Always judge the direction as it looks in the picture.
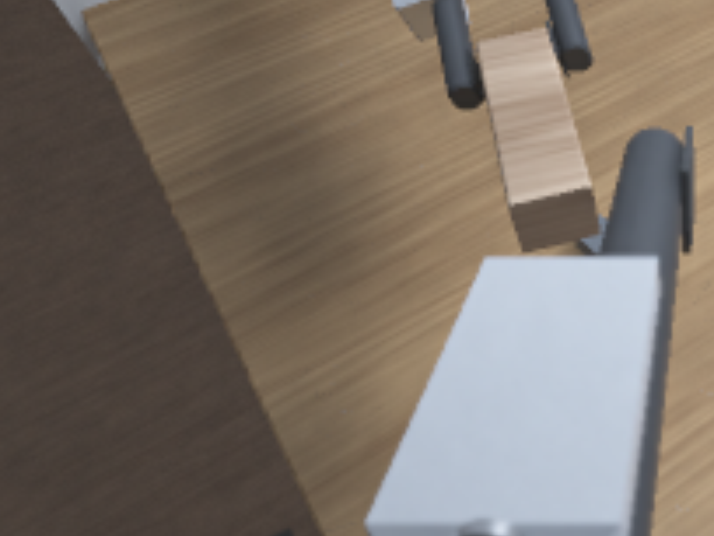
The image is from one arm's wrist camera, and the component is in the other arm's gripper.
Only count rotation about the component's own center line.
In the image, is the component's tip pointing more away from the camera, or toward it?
Toward

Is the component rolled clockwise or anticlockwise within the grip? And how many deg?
11 deg clockwise
